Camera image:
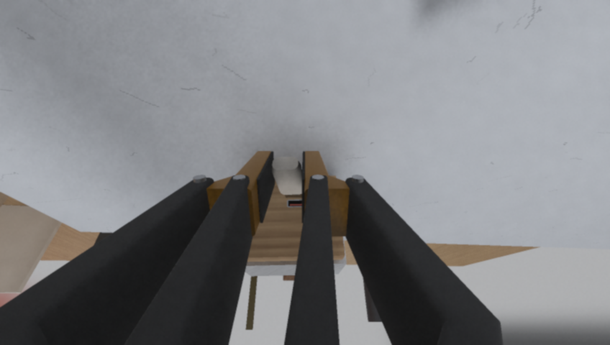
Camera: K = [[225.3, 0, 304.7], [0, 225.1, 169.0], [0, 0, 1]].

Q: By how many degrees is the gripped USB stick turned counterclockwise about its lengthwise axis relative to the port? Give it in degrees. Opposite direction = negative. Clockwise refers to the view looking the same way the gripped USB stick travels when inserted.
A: -1
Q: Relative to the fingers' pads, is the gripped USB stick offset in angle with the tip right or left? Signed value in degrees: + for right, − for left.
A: 3
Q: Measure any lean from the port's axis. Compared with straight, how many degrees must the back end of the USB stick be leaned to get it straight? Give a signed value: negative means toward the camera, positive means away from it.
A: +5°
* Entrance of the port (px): (296, 203)
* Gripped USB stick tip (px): (293, 194)
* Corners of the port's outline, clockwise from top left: (288, 200), (304, 200), (304, 206), (287, 206)
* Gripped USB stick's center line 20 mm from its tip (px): (290, 183)
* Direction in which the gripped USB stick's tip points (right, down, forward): [0.06, 0.47, 0.88]
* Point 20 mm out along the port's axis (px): (295, 191)
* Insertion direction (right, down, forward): [0.00, 0.55, 0.84]
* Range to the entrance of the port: 17.7 cm
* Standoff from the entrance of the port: 14 mm
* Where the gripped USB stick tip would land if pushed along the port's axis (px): (294, 203)
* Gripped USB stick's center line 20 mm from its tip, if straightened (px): (292, 180)
